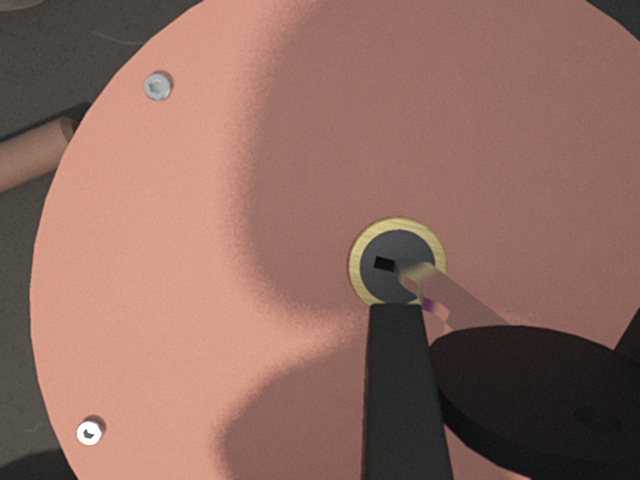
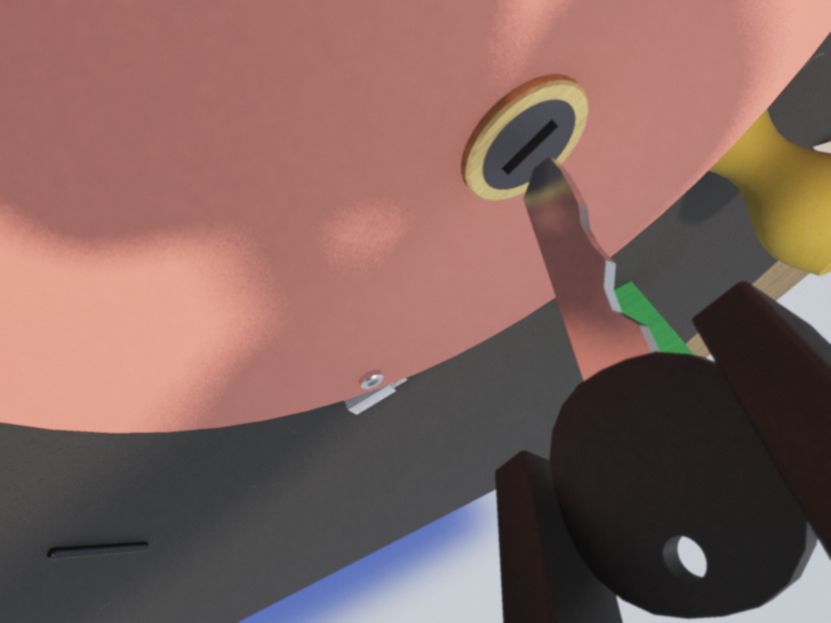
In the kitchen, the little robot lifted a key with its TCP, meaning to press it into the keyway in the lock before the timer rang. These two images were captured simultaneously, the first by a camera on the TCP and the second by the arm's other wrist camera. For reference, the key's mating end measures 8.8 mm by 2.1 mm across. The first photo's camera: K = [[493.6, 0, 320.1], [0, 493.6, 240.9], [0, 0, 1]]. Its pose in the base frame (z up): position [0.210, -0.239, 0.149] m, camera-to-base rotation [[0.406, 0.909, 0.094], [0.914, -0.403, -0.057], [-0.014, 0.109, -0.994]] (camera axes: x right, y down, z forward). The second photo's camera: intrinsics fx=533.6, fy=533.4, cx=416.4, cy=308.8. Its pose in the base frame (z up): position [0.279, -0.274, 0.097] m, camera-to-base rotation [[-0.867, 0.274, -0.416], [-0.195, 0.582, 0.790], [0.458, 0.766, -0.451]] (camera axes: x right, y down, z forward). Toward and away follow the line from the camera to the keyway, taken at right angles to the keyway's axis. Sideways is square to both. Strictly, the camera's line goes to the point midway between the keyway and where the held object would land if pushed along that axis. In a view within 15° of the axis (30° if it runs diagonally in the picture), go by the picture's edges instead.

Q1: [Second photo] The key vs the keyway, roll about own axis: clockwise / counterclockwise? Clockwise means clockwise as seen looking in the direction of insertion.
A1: Counterclockwise
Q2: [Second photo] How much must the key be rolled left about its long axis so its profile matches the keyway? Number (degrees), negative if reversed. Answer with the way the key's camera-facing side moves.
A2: -13
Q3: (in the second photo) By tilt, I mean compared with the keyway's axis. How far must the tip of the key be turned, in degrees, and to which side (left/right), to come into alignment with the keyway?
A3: 16 degrees, left
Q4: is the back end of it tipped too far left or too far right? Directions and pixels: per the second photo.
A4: left
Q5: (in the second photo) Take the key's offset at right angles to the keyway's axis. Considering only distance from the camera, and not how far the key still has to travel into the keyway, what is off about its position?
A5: It is too far from the camera
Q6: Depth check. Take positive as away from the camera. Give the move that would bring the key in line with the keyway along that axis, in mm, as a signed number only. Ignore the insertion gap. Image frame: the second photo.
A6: -1.1
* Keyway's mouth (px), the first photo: [397, 267]
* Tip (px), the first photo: [400, 264]
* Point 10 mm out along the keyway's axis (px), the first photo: [405, 276]
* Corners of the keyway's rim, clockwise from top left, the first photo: [376, 255], [421, 266], [418, 278], [373, 267]
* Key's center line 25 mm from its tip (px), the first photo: [467, 322]
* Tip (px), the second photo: [546, 164]
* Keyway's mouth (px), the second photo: [529, 147]
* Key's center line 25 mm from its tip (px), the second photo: [607, 331]
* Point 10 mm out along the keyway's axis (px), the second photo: [572, 196]
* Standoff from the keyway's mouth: 3.2 mm
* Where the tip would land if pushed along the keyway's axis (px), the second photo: [533, 149]
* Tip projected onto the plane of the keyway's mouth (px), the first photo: [398, 261]
